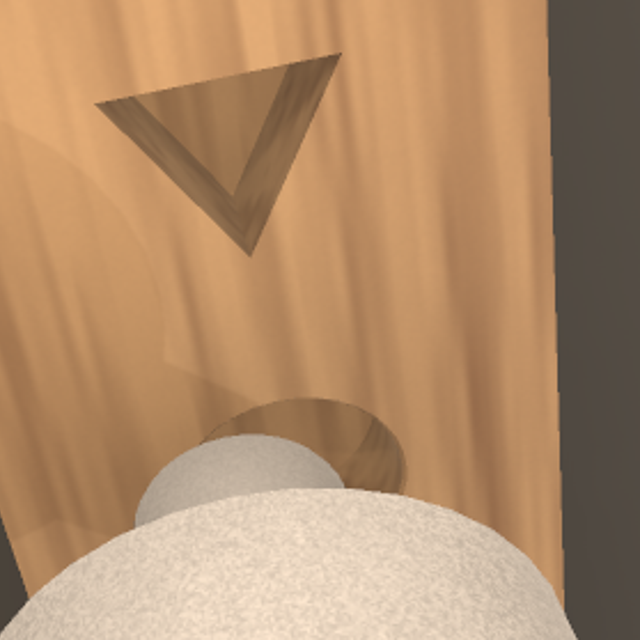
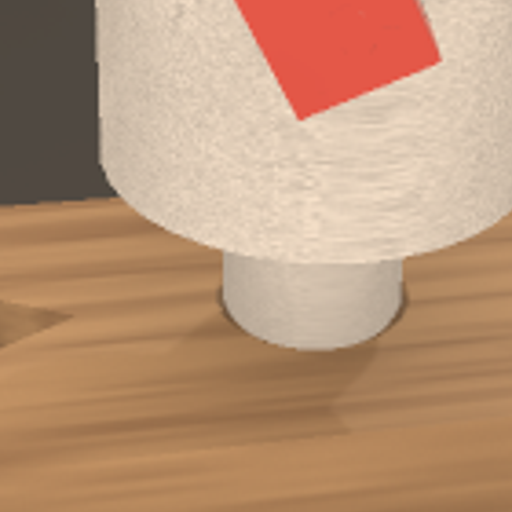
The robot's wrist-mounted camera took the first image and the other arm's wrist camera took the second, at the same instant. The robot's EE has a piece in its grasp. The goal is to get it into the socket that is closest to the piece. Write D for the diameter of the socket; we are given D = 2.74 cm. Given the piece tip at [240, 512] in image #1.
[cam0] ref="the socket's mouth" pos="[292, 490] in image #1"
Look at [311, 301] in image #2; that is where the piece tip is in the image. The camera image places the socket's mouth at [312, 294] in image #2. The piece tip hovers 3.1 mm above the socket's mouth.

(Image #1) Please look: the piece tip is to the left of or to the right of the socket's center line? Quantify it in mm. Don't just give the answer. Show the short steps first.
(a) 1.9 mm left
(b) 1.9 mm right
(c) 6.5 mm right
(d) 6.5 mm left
Tip at [240, 512], socket at [292, 490]
Gap along the axis ≈ 3.1 mm
Pushed straight in, it lands at [236, 492]
Its miss has a component of 54.6 px to the left
Scale that way ≈ 8.35 px/mm
Offset = 54.6 / 8.35 = 6.5 mm
Final answer: d

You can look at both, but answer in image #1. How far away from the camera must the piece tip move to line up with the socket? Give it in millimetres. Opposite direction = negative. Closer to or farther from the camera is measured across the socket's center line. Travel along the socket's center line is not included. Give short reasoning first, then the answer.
Image #1: tip at [240, 512], socket at [292, 490]
Image #2: tip at [311, 301], socket at [312, 294]
Let g be the gap along the axis, d the offset away from image #1's camera, and s the offset to the right in image #1
s ≈ -6.5 mm
In image #1 it looks 0.9 mm out along the axis: 0.73 g + 0.69 d + 0.02 s = 0.9
In image #2 it looks -0.1 mm across the axis (right is positive): 0.97 d - 0.24 s = -0.1
Solving: g = 3.0 mm, d = -1.7 mm
Final answer: 1.7

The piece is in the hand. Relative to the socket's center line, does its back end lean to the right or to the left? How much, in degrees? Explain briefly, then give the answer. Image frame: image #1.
Tip at [240, 512]
10 mm back along its center line: [253, 585]
If it were straight, that would be at [254, 584]
The difference has a component of 1.4 px to the left
At about 9.24 px/mm, that's 1.4 / 9.24 = 0.2 mm
Its back end leans asin(0.2 / 10) = 1° that way, so its tip points to the right
Final answer: 1° left
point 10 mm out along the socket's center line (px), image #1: [309, 558]
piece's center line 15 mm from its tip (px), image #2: [315, 210]
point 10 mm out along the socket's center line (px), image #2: [314, 235]
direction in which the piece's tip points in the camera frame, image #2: [-0.05, 0.84, 0.55]
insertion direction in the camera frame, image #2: [-0.04, 0.84, 0.54]
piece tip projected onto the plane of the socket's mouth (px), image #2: [311, 320]

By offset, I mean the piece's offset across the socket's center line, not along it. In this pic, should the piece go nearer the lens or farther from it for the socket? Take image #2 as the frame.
Farther

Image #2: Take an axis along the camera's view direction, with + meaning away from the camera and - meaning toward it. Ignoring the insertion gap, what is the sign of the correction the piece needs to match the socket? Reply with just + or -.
+
